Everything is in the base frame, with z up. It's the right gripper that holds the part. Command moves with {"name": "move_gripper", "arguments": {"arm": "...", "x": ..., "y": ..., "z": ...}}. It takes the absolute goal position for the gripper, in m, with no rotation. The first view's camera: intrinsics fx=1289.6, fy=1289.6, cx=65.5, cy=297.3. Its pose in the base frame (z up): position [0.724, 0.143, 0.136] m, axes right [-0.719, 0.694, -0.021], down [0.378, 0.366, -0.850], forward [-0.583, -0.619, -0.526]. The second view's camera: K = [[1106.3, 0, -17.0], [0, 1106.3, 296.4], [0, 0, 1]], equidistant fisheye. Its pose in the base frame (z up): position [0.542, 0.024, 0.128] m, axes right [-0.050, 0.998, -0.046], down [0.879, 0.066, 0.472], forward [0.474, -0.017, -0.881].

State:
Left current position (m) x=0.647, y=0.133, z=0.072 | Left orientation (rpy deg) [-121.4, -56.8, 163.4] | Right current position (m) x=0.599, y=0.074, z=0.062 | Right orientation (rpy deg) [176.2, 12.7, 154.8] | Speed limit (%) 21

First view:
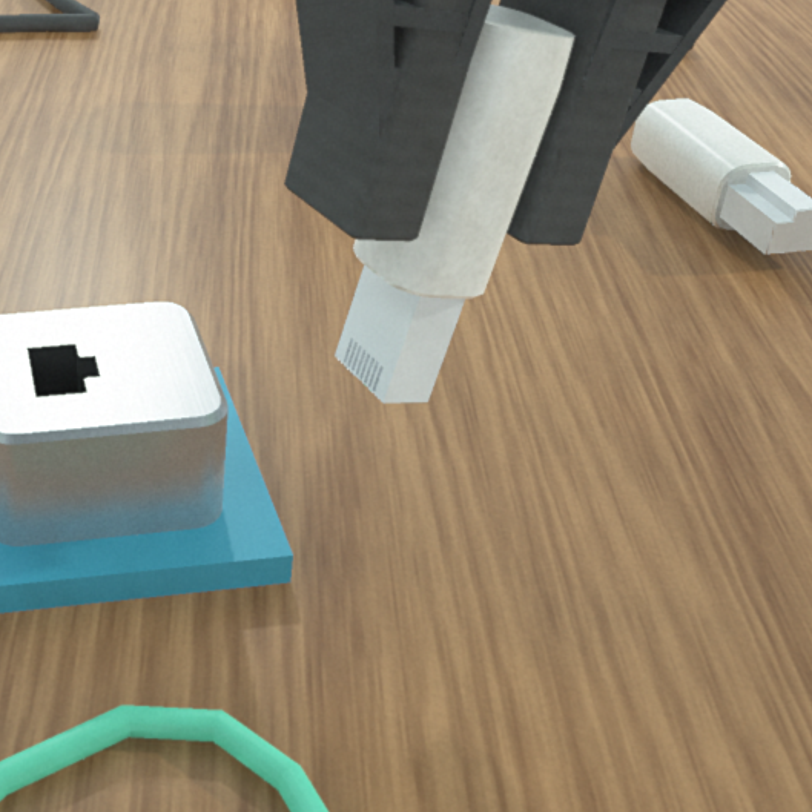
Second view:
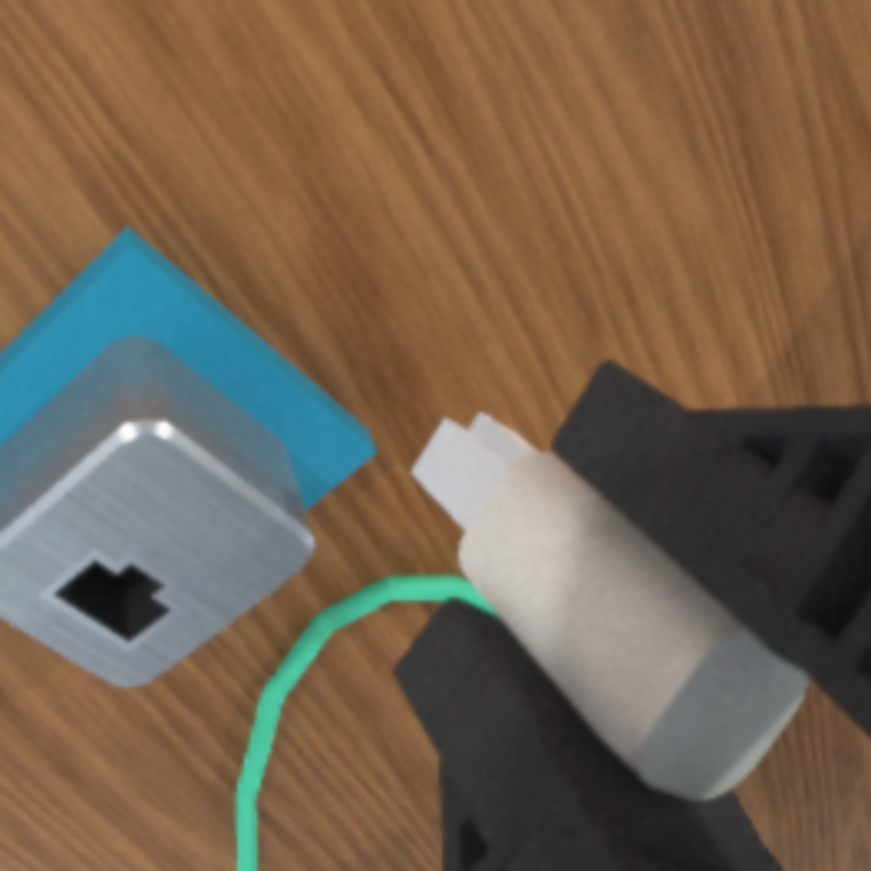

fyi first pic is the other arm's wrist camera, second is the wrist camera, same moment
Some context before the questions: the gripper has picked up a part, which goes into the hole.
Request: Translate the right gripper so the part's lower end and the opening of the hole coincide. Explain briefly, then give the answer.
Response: Now at x=0.599, y=0.074, z=0.062
Move by x=0.024, y=-0.034, z=-0.003
x: 0.599 + 0.024 = 0.623
y: 0.074 - 0.034 = 0.040
z: 0.062 - 0.003 = 0.059
So: {"name": "move_gripper", "arguments": {"arm": "right", "x": 0.623, "y": 0.040, "z": 0.059}}
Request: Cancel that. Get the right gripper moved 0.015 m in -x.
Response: {"name": "move_gripper", "arguments": {"arm": "right", "x": 0.584, "y": 0.074, "z": 0.062}}
